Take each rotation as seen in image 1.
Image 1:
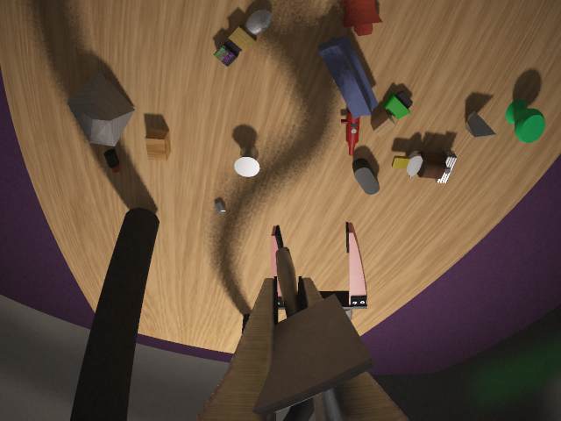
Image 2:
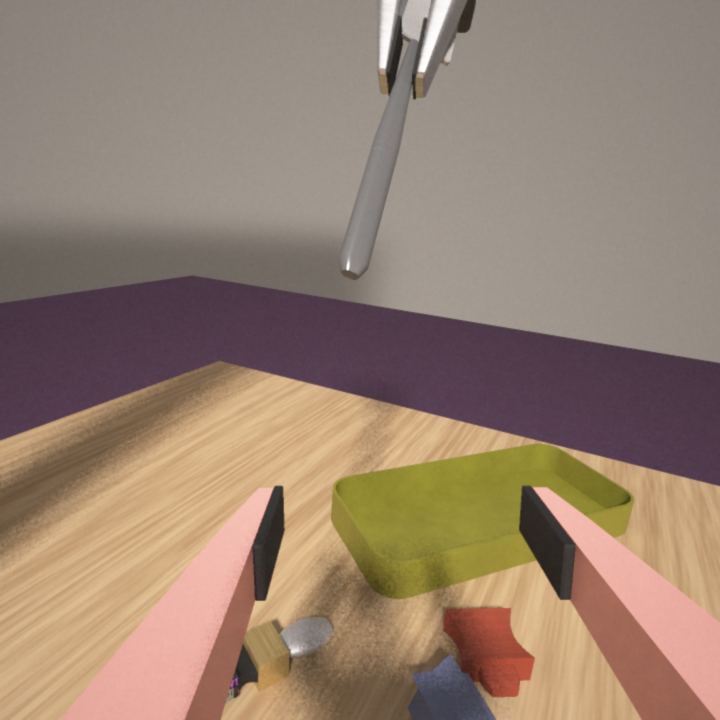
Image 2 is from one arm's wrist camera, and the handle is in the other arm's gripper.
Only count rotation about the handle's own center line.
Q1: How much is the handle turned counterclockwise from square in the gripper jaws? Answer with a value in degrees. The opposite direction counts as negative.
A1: 29
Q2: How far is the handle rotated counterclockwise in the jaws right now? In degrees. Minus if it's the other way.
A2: 29
